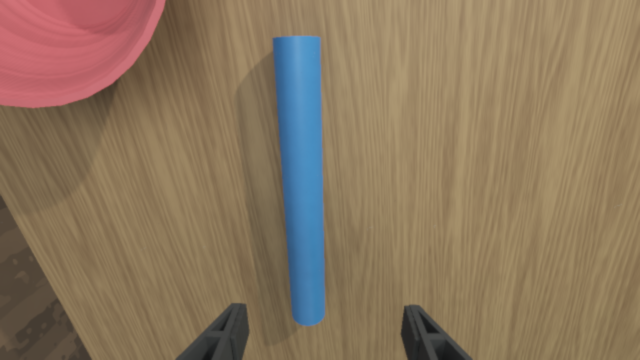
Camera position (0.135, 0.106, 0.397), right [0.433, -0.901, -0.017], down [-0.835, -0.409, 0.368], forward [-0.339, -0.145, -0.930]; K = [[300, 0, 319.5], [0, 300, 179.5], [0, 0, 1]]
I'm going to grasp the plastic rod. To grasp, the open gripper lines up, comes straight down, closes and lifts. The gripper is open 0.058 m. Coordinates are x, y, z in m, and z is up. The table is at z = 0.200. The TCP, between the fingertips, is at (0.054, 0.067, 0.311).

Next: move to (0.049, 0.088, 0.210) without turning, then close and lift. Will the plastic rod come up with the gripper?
Yes.

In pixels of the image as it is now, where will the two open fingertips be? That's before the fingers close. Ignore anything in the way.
(252, 194) and (337, 195)

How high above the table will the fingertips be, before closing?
0.010 m

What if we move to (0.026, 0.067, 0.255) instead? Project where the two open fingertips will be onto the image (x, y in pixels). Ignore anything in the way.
(254, 274) and (354, 274)

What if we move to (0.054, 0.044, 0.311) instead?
(303, 338) and (453, 340)

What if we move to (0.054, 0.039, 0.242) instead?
(318, 242) and (414, 243)
